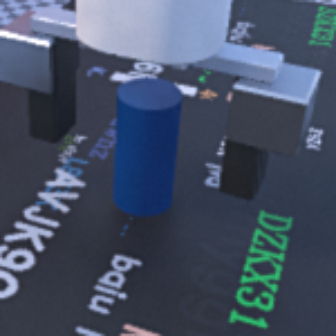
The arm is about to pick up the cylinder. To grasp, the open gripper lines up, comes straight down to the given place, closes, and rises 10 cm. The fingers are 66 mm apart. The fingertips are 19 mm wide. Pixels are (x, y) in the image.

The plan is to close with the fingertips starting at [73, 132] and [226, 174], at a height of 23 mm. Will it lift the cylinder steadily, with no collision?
Yes.
